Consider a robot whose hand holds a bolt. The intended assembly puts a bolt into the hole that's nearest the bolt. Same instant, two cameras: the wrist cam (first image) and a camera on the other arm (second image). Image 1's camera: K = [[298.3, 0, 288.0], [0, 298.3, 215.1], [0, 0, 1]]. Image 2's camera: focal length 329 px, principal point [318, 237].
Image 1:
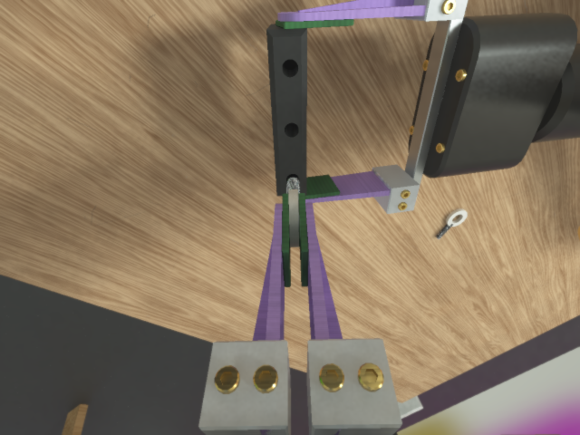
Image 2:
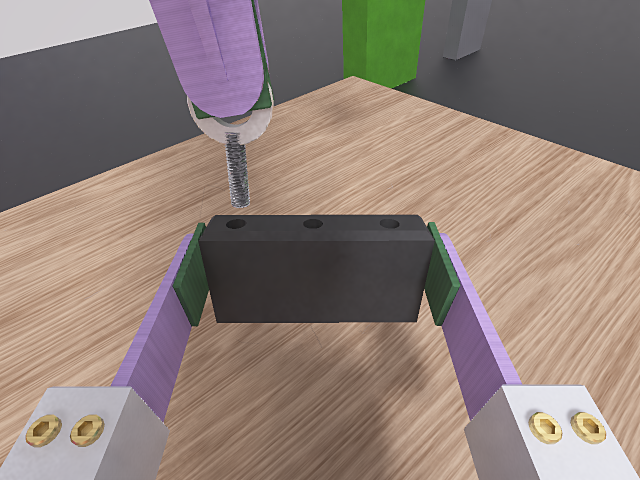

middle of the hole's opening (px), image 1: [292, 179]

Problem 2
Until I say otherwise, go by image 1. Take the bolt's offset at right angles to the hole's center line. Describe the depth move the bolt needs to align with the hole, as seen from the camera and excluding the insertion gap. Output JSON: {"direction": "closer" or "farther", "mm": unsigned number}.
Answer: {"direction": "farther", "mm": 2.4}

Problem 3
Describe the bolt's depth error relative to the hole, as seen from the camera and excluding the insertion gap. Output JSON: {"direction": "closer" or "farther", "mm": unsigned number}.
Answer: {"direction": "closer", "mm": 2.4}
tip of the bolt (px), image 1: [293, 182]
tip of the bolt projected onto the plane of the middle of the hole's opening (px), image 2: [243, 224]
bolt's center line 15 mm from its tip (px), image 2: [236, 158]

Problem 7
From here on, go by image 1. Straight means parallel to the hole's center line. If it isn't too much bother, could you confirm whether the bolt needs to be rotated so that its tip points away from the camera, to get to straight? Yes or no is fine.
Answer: No
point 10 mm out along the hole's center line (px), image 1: [293, 190]
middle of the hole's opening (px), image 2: [236, 223]
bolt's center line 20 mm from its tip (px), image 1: [293, 204]
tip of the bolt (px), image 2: [240, 204]

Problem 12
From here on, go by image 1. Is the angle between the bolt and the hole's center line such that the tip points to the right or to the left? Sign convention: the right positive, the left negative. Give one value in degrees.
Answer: 0
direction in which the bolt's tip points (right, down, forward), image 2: [-0.04, 0.85, 0.53]
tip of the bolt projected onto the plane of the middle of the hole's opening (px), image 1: [293, 175]
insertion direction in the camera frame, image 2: [0.00, 0.85, 0.52]
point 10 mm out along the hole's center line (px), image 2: [232, 195]

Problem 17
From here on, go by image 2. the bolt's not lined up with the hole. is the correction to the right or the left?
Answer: to the left

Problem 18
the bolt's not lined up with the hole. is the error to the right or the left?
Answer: to the right
